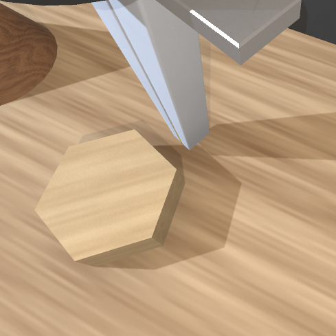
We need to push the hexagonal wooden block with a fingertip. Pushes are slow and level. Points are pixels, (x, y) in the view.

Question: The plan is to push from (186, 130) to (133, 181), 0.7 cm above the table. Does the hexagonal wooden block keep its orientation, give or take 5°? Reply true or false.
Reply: true
